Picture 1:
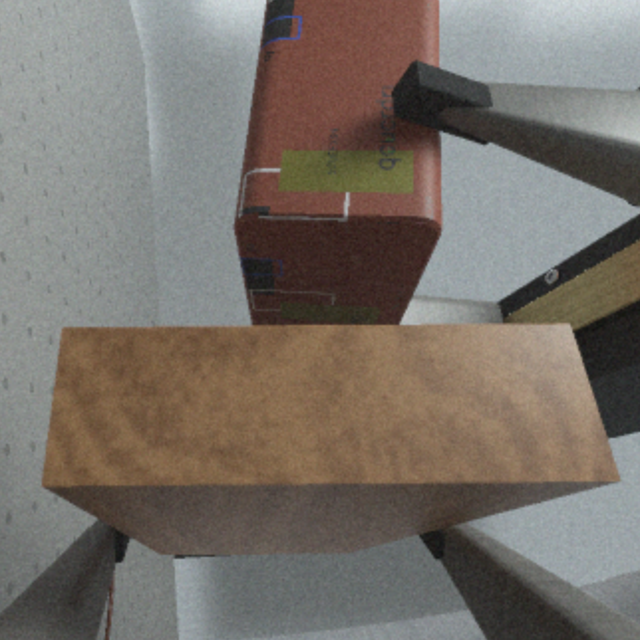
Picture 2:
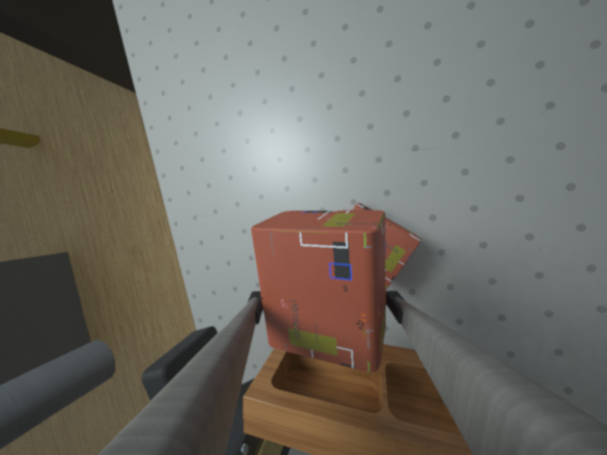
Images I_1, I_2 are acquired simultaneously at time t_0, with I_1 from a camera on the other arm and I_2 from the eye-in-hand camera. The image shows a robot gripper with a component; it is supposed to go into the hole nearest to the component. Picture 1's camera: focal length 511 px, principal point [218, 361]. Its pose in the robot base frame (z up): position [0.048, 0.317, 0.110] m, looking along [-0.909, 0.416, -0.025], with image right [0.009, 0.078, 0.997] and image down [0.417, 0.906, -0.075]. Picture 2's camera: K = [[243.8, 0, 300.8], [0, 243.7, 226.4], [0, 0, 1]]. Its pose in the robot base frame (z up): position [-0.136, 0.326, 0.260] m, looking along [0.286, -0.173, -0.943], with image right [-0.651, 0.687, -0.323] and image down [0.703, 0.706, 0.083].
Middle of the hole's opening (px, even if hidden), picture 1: [304, 413]
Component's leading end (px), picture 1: [326, 293]
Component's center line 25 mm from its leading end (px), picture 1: [332, 204]
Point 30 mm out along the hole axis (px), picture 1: [294, 290]
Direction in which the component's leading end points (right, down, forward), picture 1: [-0.13, 0.93, -0.33]
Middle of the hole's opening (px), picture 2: [328, 372]
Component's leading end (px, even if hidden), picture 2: [328, 334]
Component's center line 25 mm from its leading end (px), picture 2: [325, 293]
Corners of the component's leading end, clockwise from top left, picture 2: [295, 307], [385, 322], [377, 374], [266, 346]
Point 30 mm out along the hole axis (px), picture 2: [330, 325]
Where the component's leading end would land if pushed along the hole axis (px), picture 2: [326, 381]
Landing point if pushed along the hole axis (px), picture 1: [339, 413]

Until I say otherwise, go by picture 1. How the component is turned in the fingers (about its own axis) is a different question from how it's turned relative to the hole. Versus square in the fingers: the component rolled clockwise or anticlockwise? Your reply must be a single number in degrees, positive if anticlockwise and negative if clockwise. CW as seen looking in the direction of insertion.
-23.9

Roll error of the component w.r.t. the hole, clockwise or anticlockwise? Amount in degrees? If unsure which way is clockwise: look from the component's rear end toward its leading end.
7.7 degrees clockwise

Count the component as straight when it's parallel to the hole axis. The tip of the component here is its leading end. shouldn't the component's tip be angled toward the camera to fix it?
yes

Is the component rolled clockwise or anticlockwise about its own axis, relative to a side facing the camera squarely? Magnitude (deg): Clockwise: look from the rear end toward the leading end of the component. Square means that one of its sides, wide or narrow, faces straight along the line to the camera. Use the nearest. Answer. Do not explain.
1.4 degrees anticlockwise

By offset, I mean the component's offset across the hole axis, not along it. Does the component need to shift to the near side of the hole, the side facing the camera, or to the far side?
near

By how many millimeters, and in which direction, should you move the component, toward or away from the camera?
1.6 mm toward the camera
